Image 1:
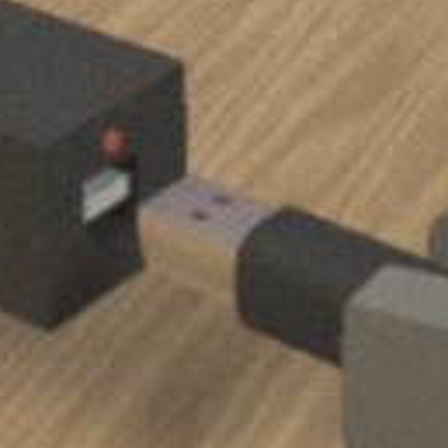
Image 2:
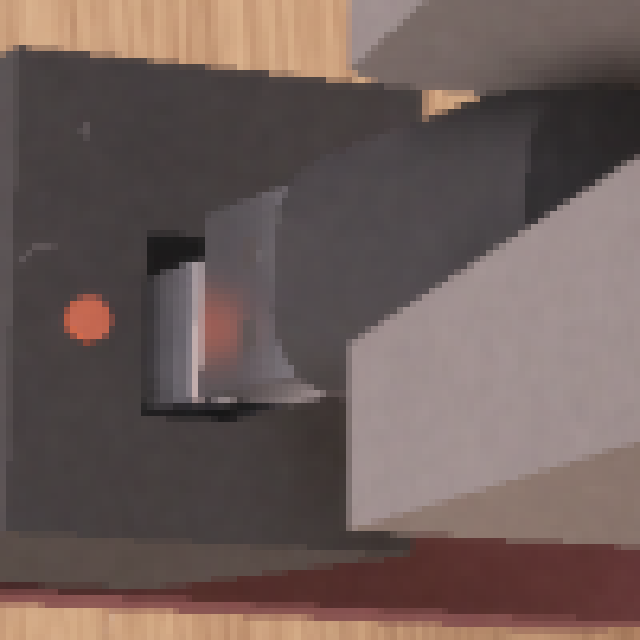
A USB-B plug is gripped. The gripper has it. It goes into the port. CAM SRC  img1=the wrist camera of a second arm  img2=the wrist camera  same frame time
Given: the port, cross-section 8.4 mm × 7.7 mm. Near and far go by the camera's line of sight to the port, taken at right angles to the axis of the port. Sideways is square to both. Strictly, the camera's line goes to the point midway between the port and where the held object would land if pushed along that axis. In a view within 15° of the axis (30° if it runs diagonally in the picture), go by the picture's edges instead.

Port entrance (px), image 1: (112, 200)

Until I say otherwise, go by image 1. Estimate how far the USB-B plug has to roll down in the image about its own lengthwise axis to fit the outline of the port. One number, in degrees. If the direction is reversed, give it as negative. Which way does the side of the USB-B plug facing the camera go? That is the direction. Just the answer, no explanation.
0.0
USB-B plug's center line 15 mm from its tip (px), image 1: (291, 275)
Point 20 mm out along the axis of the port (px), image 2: (403, 274)
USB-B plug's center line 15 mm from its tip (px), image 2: (417, 272)

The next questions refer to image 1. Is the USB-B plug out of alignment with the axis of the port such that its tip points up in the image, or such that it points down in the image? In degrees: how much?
Up, 0.3 deg
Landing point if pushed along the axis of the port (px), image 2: (221, 330)
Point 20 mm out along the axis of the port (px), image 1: (279, 269)
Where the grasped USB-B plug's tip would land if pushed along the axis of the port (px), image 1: (112, 200)
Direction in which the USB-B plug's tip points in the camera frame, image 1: [-0.76, -0.20, 0.62]
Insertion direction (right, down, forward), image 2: [-0.36, -0.08, 0.93]
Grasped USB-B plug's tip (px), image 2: (275, 313)
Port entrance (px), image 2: (221, 330)
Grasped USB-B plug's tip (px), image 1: (164, 221)
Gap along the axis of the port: 6.4 mm
